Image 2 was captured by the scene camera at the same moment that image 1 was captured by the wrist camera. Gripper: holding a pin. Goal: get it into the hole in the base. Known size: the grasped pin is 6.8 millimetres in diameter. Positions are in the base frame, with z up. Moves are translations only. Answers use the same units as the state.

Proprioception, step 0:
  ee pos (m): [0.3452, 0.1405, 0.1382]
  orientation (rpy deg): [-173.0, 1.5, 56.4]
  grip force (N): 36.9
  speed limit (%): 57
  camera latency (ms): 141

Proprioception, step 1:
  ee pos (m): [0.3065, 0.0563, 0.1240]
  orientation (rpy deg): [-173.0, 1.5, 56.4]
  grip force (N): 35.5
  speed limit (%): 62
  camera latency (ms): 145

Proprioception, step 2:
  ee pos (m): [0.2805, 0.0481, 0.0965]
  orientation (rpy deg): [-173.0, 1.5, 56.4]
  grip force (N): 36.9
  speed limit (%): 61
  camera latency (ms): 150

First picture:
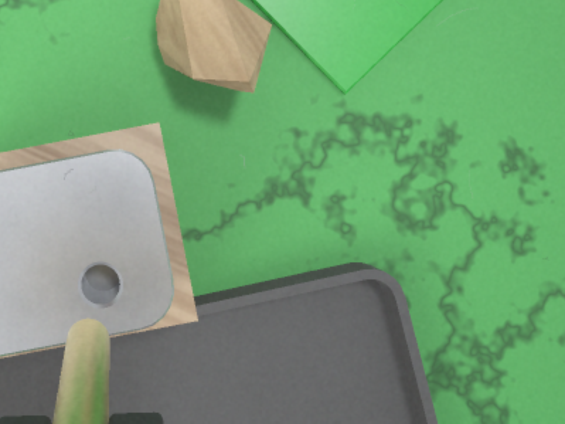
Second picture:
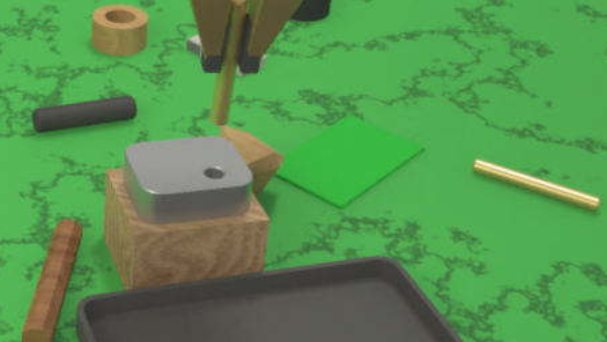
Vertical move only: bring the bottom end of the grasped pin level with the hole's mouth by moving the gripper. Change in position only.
[0.0000, 0.0000, -0.0243]
